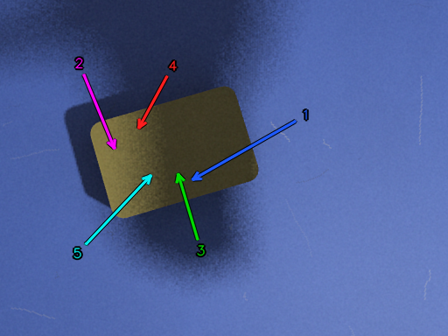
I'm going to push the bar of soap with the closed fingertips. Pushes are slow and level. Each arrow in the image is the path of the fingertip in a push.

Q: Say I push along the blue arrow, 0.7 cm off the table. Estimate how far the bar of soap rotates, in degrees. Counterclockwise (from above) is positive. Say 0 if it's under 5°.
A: -24
